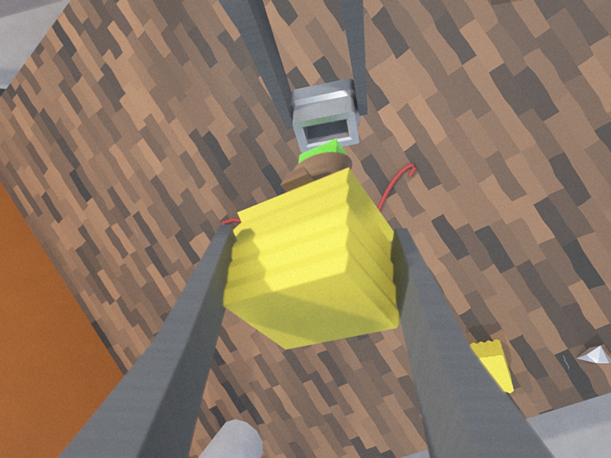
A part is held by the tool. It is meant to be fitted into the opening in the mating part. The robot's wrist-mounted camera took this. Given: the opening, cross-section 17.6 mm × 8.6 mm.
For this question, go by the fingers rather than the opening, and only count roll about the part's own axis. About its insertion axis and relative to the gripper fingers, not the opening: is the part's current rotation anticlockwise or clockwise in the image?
anticlockwise

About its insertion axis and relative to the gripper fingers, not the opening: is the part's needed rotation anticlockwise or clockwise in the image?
clockwise

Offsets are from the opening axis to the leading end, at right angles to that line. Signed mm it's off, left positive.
1.7 mm

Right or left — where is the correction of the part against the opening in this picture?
Right

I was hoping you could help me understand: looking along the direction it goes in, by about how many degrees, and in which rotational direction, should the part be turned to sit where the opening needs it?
19° clockwise

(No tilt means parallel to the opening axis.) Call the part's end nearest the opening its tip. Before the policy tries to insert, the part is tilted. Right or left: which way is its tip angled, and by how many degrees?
Right, 3 degrees

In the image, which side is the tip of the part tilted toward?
Right

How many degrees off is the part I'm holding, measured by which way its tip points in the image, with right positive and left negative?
3°

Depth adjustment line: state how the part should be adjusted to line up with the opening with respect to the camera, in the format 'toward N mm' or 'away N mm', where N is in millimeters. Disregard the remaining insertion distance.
toward 1.7 mm

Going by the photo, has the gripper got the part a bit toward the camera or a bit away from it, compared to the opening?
A bit away from the camera, 1.7 mm.

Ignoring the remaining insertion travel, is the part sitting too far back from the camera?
Yes.
